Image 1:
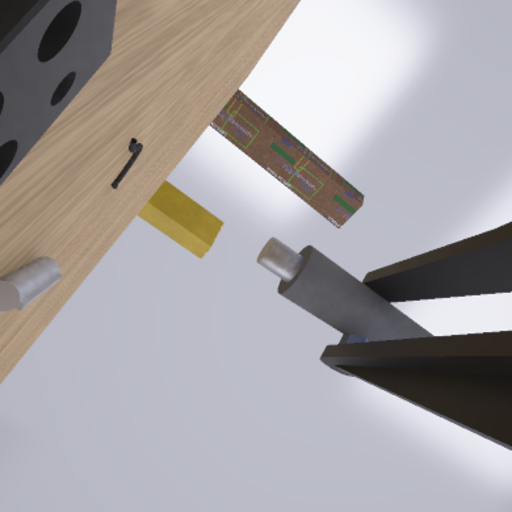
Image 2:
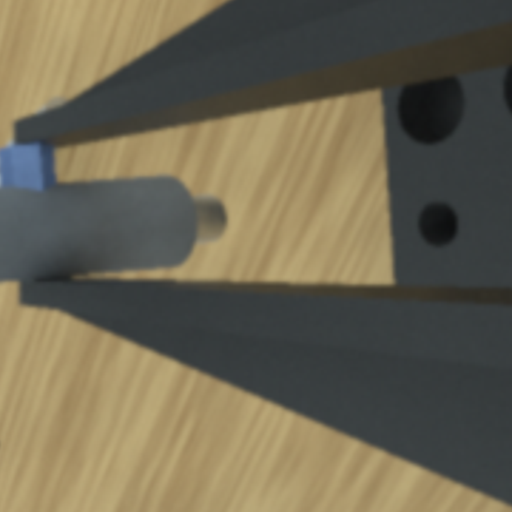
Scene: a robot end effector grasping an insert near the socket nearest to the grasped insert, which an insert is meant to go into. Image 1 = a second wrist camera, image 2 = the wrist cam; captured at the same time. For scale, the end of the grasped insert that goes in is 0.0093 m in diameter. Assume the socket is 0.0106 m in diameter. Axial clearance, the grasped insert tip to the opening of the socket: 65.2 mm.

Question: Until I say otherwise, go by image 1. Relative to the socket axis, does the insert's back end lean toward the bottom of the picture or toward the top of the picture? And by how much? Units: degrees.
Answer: Up, 2°
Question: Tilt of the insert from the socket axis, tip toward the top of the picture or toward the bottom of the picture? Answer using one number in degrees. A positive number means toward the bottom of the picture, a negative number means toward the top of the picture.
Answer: 2
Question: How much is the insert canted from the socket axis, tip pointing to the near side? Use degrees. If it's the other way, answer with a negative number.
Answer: 1
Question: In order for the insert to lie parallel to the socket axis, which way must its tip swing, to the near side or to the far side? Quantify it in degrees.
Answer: Far side, 1°
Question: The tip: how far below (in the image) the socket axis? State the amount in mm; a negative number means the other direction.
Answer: 3
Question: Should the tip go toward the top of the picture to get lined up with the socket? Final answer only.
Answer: Yes
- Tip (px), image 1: (265, 249)
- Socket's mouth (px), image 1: (63, 88)
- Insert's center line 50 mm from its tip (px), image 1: (389, 333)
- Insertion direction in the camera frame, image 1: [-0.76, -0.54, -0.36]
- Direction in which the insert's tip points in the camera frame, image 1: [-0.78, -0.51, -0.37]
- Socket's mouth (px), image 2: (437, 223)
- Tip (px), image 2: (212, 218)
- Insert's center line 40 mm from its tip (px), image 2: (35, 231)
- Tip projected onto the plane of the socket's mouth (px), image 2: (435, 212)
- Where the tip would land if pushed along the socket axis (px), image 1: (56, 96)
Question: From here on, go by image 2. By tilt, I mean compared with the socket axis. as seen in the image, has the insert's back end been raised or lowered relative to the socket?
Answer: it's been lowered.
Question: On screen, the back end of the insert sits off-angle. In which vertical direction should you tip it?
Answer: Up
